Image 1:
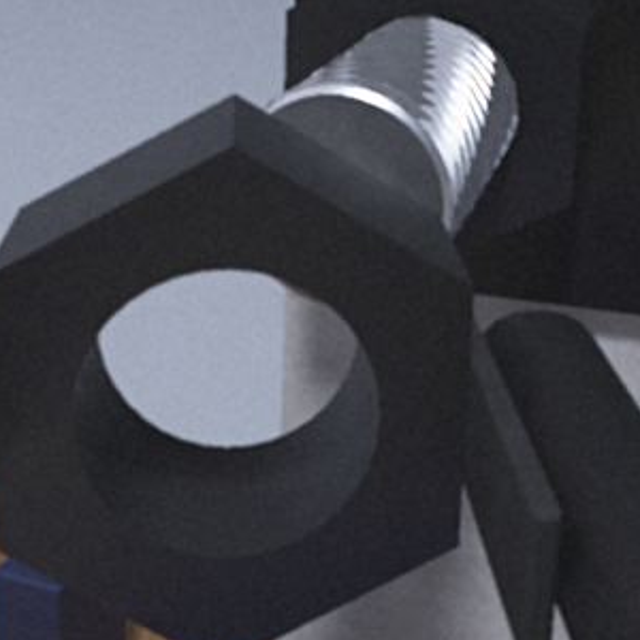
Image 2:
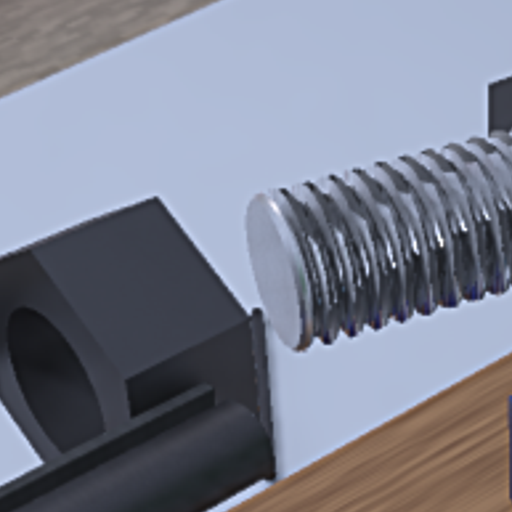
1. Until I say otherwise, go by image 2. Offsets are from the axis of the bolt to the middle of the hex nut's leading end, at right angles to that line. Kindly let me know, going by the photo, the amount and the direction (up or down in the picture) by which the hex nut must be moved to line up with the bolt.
Up, 4.1 mm
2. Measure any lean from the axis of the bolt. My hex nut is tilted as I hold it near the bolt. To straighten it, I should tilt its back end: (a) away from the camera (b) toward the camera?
a
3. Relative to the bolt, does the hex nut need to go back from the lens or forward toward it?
Forward toward the lens, 10.3 mm.
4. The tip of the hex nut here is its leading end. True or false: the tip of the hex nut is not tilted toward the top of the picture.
False
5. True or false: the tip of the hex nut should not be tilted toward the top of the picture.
True
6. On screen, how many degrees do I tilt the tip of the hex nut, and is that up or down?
9°, down
